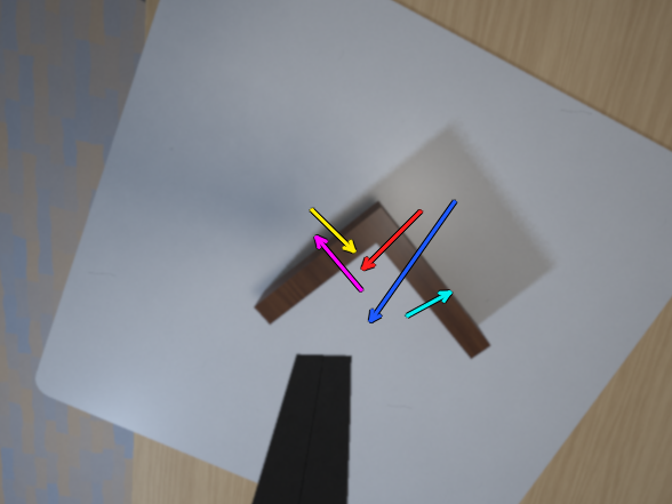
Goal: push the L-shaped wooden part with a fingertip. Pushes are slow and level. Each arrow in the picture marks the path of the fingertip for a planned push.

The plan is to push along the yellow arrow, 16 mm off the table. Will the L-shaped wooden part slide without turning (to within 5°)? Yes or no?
Yes
